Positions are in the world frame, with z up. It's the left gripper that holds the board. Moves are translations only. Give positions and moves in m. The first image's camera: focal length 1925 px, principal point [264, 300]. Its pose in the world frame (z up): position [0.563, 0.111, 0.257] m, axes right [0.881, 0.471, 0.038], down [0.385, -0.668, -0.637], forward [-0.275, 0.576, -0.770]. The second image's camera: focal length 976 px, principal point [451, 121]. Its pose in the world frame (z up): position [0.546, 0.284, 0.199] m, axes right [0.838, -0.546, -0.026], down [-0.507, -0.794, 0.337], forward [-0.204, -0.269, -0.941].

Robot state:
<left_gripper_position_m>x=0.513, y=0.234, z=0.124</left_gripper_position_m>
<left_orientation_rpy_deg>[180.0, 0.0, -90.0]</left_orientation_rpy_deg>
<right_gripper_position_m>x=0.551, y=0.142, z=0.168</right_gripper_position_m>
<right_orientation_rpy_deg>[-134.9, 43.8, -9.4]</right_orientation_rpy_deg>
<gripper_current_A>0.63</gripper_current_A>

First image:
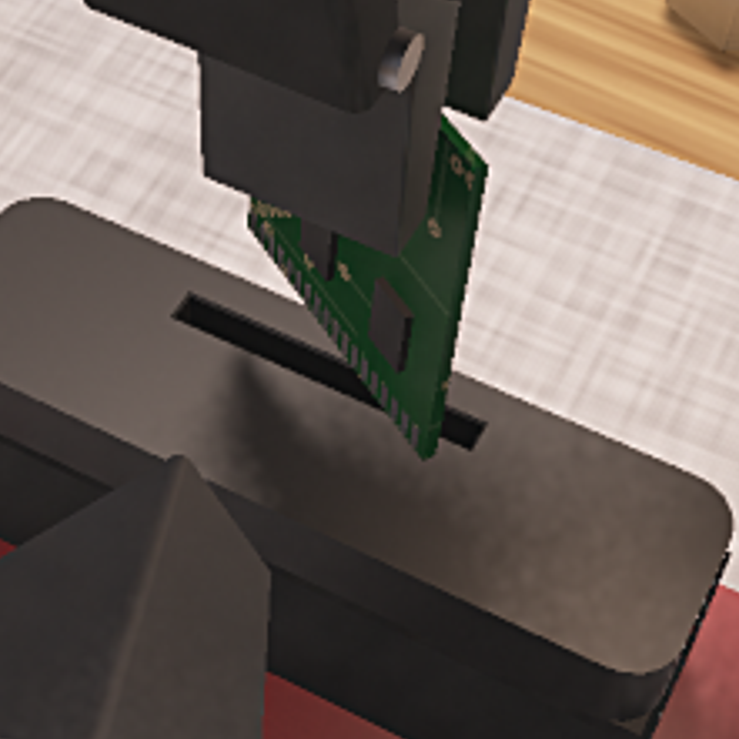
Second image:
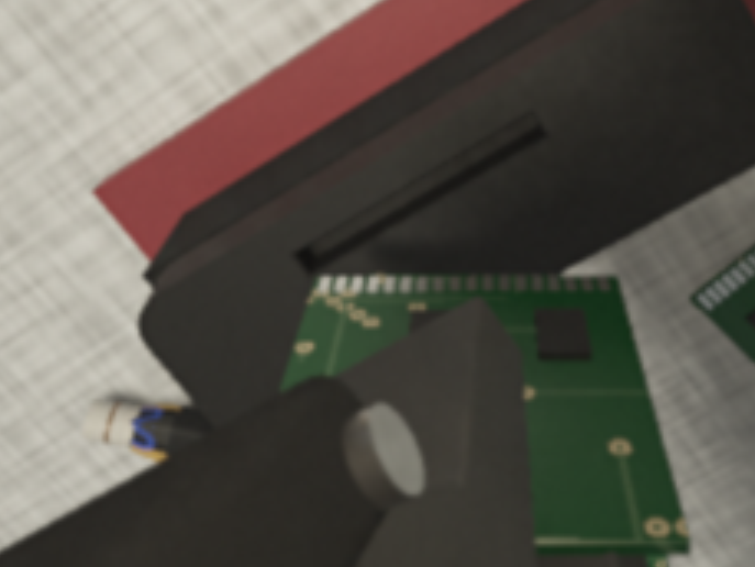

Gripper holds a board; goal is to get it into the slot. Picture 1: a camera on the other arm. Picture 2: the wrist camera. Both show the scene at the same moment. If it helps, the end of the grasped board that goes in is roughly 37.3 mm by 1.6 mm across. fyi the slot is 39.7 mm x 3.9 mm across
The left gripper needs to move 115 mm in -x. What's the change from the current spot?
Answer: x=-0.115, y=0.000, z=0.000
